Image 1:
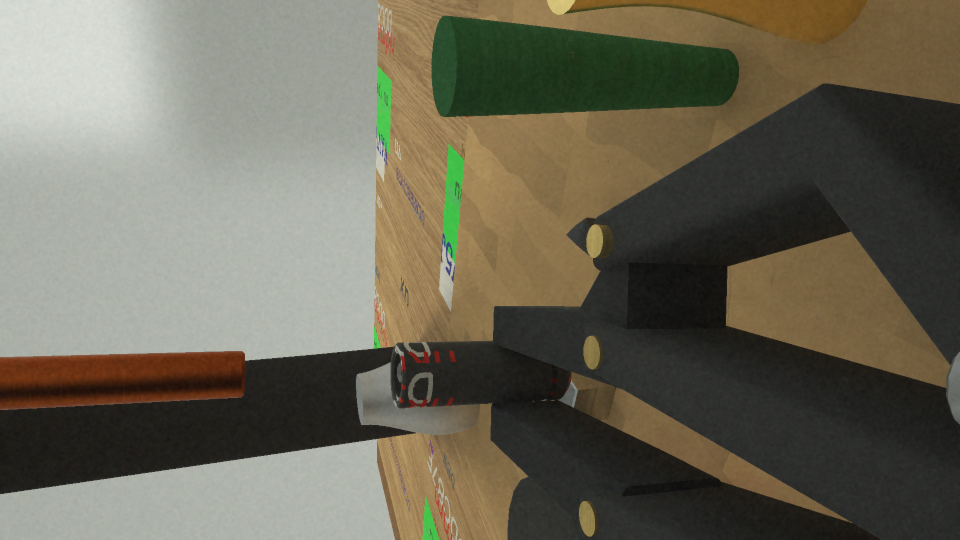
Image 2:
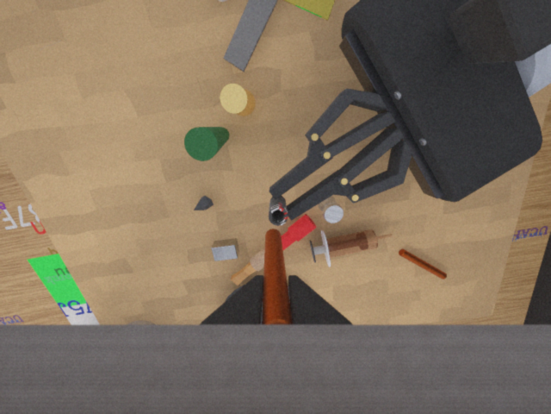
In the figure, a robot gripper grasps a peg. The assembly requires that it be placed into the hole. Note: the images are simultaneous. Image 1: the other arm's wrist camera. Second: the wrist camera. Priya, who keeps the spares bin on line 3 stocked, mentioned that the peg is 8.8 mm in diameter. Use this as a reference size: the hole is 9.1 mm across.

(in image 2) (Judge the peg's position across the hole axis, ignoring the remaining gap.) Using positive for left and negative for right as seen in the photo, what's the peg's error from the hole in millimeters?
+3 mm
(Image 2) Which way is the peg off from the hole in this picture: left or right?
left
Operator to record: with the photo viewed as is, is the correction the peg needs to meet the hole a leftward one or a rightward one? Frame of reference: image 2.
Rightward
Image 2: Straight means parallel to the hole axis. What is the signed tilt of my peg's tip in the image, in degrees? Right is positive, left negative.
-2°
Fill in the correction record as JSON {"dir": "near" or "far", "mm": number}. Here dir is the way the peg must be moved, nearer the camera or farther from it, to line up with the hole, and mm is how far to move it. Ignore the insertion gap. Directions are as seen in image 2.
{"dir": "near", "mm": 1}
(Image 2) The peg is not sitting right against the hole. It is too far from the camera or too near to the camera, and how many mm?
Too far from the camera, by 1 mm.
